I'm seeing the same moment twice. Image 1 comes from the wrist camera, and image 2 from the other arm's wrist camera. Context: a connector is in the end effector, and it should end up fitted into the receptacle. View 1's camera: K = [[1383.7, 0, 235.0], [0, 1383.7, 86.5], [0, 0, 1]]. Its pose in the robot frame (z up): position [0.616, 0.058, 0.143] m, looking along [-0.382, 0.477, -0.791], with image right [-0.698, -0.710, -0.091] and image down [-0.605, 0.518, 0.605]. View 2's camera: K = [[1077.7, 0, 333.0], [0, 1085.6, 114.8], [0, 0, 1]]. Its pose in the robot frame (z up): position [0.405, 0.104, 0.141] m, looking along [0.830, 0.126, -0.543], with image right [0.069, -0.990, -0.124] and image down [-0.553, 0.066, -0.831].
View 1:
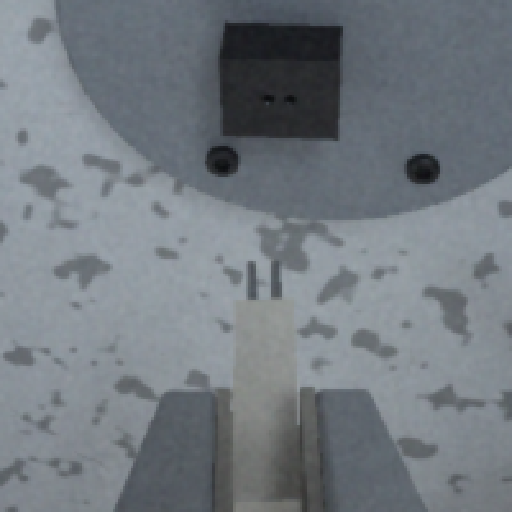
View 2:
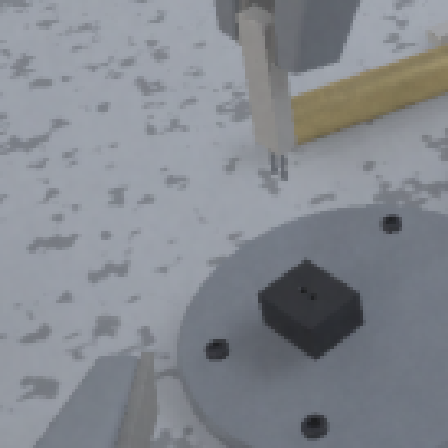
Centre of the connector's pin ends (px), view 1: (263, 263)
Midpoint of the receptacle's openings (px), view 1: (279, 99)
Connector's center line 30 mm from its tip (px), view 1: (267, 503)
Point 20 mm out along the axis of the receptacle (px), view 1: (267, 211)
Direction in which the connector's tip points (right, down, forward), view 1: [0.01, -0.61, 0.79]
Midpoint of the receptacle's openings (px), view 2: (308, 292)
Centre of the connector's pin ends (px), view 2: (279, 175)
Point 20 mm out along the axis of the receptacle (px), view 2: (291, 204)
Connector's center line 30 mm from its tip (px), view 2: (259, 19)
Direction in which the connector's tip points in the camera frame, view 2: [0.07, 0.80, 0.60]
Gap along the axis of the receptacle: 26.7 mm
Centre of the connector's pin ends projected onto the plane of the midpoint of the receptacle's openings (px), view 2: (302, 296)
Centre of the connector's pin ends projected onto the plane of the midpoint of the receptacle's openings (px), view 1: (280, 108)
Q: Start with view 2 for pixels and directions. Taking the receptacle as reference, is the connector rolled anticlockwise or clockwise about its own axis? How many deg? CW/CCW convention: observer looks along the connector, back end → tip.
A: 0 deg
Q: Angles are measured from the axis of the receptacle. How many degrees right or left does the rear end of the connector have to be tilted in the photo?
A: 2° left.
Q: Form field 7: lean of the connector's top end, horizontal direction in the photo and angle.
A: Right, 2°
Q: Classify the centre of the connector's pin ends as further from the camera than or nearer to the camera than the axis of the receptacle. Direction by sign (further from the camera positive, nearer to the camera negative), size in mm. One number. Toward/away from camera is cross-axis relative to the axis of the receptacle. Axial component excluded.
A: -0.8
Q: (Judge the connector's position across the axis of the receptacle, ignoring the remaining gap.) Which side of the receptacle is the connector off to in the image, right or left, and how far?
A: Left, 1.1 mm
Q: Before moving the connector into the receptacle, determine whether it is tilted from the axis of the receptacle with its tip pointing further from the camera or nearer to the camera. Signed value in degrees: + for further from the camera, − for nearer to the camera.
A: 4
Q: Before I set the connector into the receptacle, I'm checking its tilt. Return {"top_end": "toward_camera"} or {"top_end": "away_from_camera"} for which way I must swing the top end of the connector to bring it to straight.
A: {"top_end": "away_from_camera"}
